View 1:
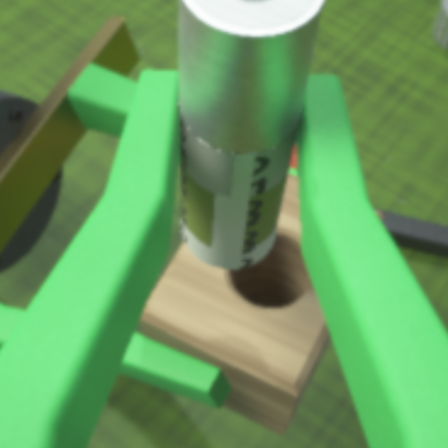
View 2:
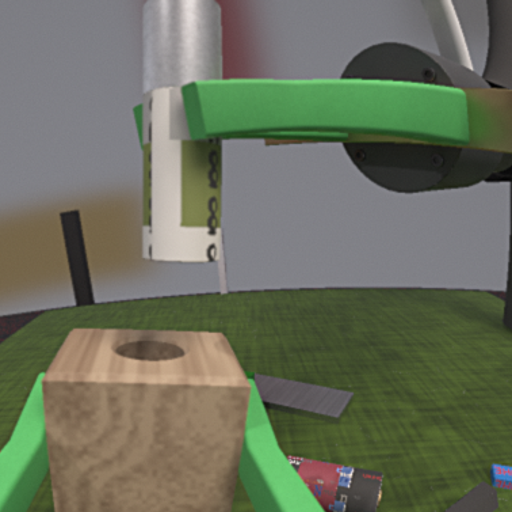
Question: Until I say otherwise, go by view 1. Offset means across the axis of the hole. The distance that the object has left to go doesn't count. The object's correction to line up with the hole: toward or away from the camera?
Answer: Away

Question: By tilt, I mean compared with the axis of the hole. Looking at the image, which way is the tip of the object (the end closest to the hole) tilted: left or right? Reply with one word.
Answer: left

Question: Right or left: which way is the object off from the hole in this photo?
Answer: It's off to the left.
